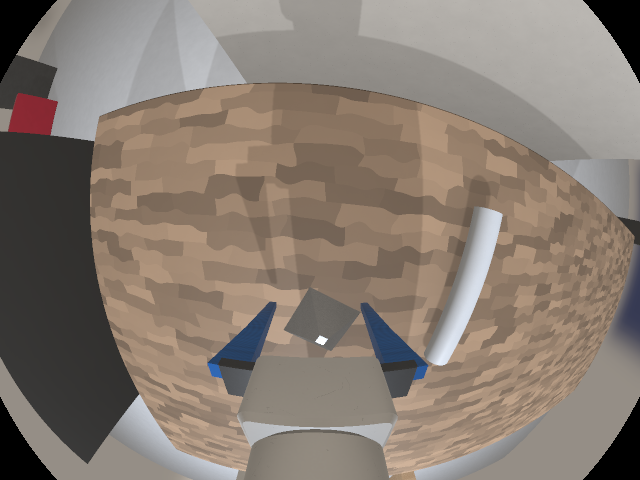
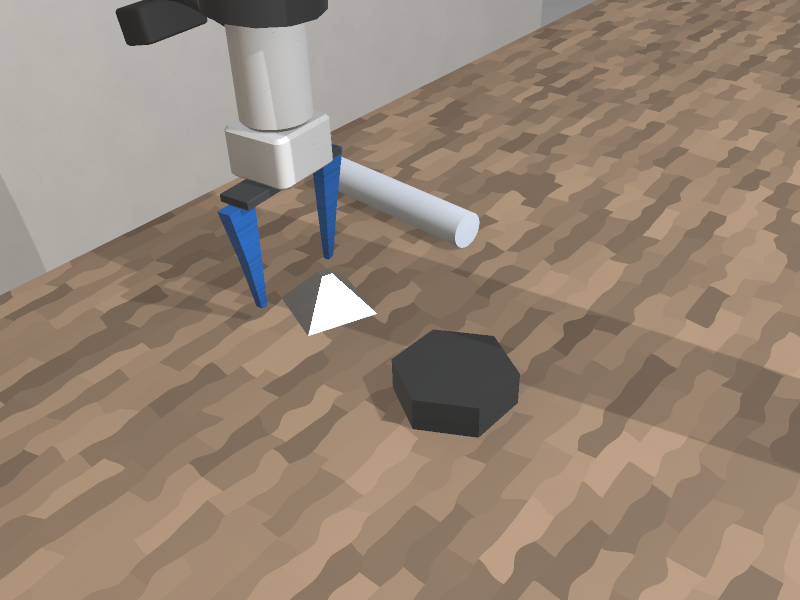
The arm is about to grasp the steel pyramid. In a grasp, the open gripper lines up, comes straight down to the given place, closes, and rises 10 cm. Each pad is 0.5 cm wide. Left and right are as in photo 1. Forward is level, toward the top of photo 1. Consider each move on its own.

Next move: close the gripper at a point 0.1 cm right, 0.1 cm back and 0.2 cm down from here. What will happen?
It slips out as the fingers close.

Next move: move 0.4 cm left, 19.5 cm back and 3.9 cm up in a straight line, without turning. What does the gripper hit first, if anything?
Nothing

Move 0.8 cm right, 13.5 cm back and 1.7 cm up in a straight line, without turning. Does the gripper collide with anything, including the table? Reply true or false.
false

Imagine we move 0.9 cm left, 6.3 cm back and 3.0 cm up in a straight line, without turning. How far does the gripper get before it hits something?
All the way
